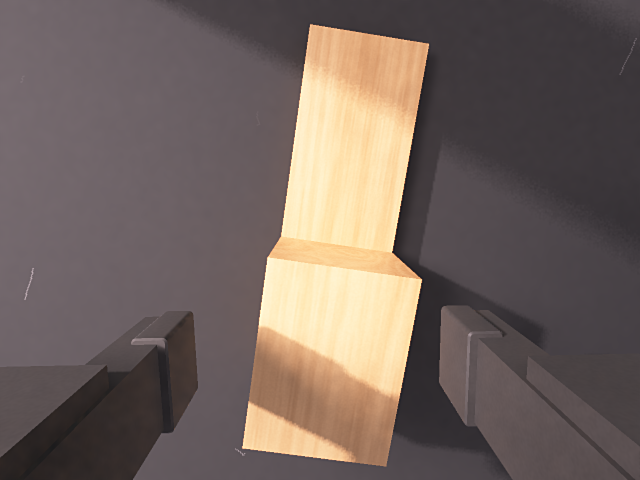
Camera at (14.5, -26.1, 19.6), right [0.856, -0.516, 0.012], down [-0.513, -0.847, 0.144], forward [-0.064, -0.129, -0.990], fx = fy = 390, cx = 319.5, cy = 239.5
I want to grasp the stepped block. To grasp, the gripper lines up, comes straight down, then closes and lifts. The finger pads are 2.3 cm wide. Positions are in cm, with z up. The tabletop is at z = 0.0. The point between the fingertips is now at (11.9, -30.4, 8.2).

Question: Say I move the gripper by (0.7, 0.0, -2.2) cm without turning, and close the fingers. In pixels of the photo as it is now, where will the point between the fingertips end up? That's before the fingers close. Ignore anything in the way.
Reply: (334, 312)

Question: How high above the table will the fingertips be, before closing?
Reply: 6.0 cm

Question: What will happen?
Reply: It's held firmly, and lifts cleanly.

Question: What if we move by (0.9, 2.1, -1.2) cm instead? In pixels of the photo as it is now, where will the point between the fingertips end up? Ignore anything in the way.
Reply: (308, 267)

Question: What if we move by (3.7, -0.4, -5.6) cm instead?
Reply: (393, 260)

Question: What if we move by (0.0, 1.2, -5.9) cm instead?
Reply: (303, 272)

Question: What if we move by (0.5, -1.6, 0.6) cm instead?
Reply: (359, 393)

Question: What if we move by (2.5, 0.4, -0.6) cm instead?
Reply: (379, 290)

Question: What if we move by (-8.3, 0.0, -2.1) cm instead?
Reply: (129, 433)
